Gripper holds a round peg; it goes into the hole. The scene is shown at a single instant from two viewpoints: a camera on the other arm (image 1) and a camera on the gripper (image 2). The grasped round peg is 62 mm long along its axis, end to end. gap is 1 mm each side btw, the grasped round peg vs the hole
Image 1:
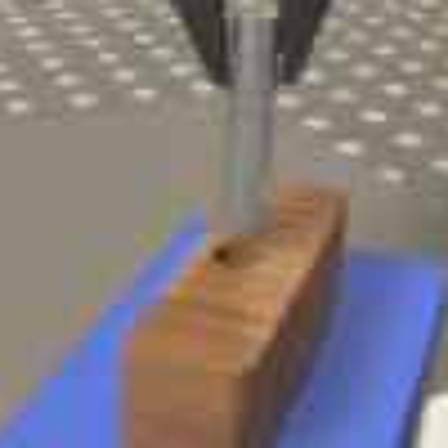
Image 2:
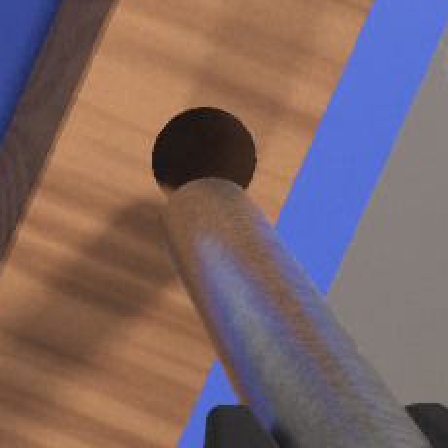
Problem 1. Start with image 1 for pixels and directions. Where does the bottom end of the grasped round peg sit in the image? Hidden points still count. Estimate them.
[242, 221]
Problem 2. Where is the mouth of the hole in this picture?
[237, 254]
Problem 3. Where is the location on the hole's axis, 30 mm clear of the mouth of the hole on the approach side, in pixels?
[242, 161]
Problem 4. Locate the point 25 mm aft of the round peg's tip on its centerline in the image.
[248, 139]
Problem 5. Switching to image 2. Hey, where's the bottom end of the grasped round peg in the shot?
[208, 222]
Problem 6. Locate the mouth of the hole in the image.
[204, 159]
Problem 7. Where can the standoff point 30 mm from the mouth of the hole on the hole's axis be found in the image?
[290, 218]
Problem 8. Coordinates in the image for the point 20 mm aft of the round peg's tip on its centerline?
[255, 303]
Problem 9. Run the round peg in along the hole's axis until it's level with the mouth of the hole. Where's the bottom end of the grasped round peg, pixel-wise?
[192, 208]
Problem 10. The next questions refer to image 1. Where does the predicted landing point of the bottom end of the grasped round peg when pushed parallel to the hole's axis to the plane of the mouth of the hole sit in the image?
[241, 243]
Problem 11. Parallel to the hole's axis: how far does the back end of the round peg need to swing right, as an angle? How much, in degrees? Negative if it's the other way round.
-1
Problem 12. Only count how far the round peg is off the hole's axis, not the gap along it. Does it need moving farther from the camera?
No.
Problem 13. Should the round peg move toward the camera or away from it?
toward
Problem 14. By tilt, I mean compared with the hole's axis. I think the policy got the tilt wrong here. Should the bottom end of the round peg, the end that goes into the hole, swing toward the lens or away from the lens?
away
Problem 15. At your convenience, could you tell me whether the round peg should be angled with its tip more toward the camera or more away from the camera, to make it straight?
Away
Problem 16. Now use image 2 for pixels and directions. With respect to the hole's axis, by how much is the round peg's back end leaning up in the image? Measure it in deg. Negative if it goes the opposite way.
-11
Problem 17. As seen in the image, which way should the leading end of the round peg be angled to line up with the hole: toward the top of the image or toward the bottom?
bottom
